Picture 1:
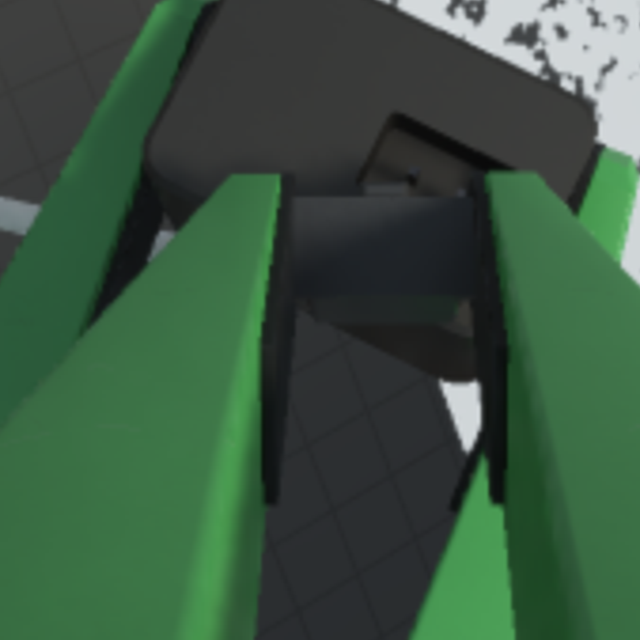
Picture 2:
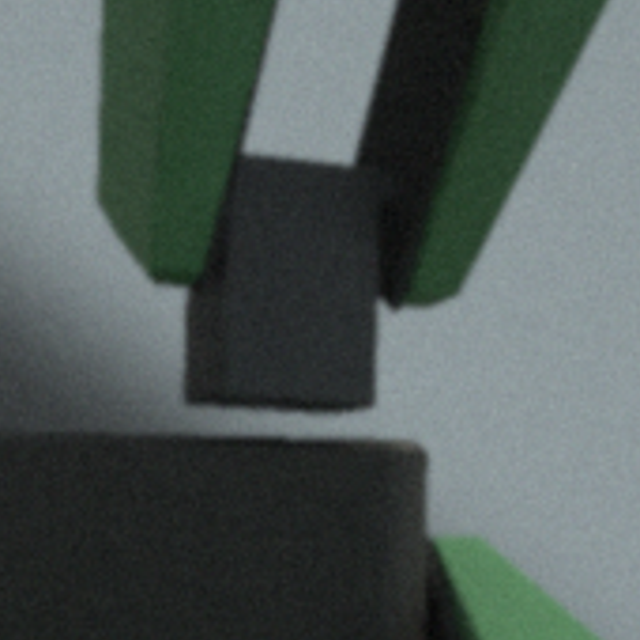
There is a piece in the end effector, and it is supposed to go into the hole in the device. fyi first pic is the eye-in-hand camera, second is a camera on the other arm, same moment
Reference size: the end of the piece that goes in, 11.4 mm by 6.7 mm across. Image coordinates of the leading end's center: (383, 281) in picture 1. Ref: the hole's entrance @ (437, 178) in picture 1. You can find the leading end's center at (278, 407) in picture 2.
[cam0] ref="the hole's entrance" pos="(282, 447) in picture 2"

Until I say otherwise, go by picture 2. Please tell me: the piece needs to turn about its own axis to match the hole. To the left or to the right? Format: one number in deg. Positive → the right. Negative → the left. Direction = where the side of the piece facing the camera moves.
-27
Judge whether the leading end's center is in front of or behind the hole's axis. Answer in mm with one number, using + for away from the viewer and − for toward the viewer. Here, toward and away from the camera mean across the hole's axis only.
-9.6
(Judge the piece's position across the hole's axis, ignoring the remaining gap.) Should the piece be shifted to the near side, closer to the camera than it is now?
No
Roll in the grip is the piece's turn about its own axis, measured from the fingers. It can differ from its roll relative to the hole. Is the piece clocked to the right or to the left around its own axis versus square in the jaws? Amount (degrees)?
0 degrees
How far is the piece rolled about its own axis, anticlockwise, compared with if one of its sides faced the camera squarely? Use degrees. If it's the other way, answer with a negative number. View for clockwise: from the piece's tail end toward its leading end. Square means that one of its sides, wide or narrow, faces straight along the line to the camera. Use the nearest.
25
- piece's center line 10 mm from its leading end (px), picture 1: (383, 259)
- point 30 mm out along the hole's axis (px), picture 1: (448, 85)
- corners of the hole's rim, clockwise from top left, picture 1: (392, 108), (522, 172), (484, 248), (353, 184)
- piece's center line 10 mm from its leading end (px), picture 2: (282, 254)
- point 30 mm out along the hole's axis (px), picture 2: (293, 18)
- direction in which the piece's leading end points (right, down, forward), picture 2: [-0.03, 1.00, -0.01]
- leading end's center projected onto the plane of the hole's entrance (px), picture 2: (278, 436)
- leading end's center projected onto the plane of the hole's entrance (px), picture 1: (383, 284)
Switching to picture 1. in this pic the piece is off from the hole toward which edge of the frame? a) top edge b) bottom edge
b
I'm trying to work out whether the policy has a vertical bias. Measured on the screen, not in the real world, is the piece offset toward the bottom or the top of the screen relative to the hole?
Bottom
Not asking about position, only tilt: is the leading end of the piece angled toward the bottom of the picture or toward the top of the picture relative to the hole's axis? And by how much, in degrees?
0 degrees
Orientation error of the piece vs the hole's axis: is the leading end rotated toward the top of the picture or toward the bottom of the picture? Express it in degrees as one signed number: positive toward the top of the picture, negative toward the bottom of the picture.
0
